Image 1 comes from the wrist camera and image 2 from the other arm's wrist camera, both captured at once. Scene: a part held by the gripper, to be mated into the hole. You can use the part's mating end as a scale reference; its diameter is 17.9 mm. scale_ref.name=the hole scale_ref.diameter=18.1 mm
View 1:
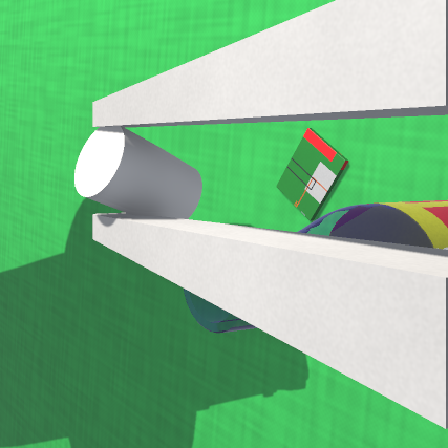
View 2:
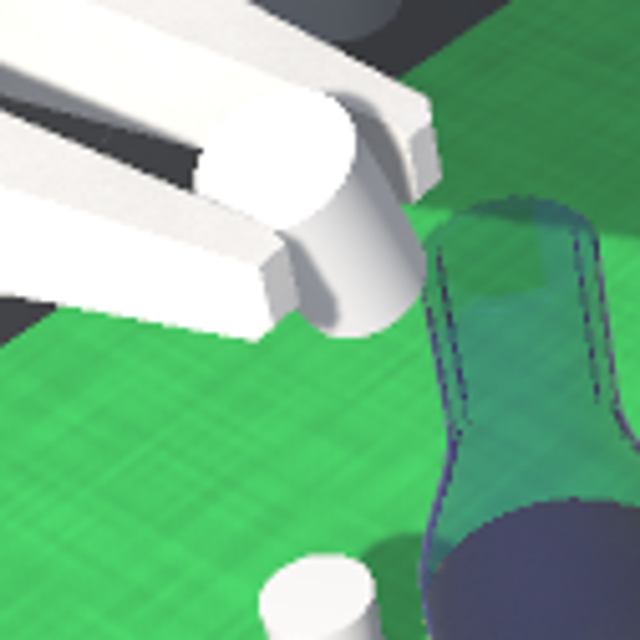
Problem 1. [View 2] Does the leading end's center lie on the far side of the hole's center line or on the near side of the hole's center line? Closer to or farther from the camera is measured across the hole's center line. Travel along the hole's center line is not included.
Near side
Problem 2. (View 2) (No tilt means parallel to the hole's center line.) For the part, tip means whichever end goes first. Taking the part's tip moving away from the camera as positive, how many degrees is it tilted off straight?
16.0°
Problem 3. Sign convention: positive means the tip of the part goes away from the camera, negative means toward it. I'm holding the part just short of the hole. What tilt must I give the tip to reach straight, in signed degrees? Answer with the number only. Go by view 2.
-16.0
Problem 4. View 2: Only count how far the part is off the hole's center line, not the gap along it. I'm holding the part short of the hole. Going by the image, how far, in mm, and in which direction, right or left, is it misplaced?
17.8 mm, left
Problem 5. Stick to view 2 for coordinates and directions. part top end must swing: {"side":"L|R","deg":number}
{"side":"R","deg":15.1}
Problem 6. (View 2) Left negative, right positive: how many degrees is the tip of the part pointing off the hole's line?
15.1°
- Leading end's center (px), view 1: (179, 196)
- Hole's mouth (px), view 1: (210, 286)
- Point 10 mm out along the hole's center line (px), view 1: (178, 289)
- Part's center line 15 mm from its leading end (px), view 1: (132, 175)
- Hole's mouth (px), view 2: (507, 251)
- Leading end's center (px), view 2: (363, 279)
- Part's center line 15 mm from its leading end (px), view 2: (312, 210)
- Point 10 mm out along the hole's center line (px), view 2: (497, 187)
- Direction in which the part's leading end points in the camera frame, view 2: [0.23, 0.53, 0.82]
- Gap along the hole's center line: 11.5 mm
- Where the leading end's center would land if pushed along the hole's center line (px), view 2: (378, 353)
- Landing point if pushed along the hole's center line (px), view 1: (215, 195)
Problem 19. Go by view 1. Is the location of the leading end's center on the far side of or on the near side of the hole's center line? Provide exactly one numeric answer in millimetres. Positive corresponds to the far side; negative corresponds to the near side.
-5.6
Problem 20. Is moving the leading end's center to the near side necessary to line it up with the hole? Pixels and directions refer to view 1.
No
